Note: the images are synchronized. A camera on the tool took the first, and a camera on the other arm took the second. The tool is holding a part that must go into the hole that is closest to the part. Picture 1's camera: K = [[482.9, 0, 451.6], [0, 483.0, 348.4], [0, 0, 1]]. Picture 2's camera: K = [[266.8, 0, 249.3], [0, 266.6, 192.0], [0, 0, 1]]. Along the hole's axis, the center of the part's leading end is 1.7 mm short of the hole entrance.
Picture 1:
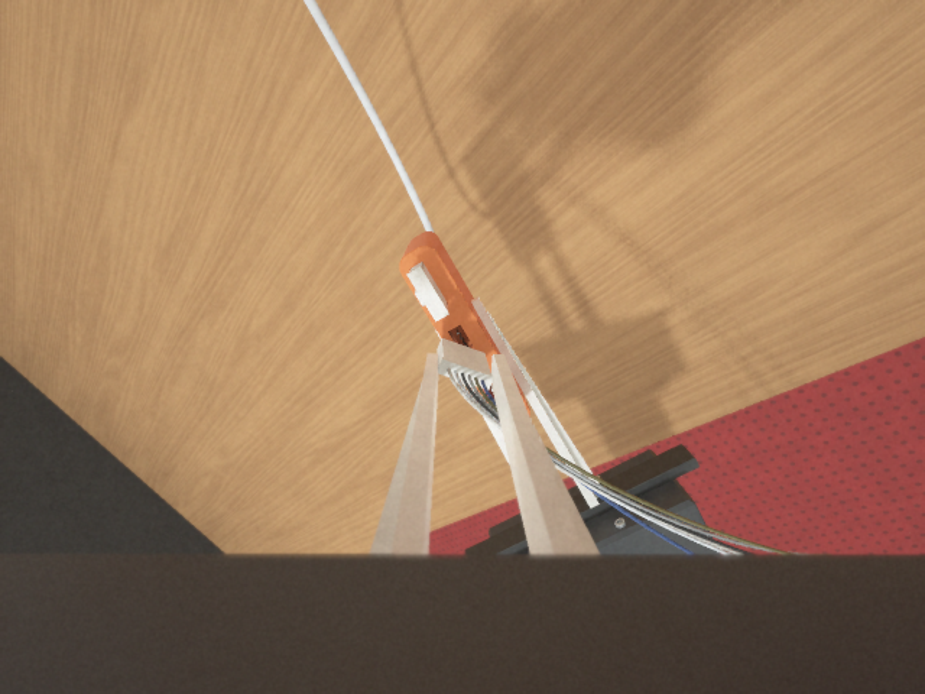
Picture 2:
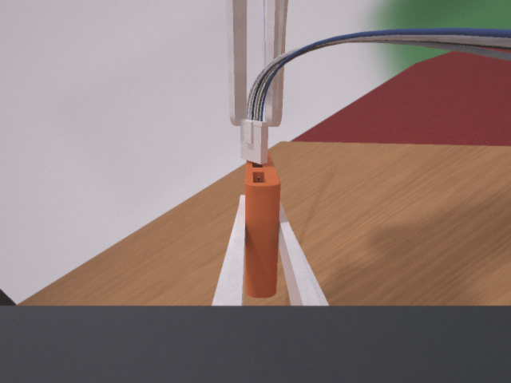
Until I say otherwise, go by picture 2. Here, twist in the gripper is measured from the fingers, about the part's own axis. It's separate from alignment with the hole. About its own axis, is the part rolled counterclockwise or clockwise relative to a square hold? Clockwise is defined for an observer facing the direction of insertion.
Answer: Clockwise
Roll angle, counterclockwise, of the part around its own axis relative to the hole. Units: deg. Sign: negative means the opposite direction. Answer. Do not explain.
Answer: 38
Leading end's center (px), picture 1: [461, 350]
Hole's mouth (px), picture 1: [466, 347]
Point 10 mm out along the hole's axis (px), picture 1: [467, 356]
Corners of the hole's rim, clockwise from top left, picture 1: [447, 331], [460, 324], [483, 363], [471, 370]
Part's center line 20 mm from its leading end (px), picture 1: [465, 372]
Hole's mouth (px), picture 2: [257, 163]
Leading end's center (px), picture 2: [253, 160]
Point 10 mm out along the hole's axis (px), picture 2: [257, 146]
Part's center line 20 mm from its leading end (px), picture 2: [253, 124]
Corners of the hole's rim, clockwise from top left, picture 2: [252, 160], [261, 160], [263, 167], [252, 167]
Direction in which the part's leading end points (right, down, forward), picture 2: [0.00, 0.93, 0.38]
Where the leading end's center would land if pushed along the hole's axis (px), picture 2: [253, 163]
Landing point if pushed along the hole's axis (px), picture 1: [460, 349]
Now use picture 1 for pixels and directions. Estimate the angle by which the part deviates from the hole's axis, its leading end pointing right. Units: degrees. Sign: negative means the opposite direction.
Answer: -1
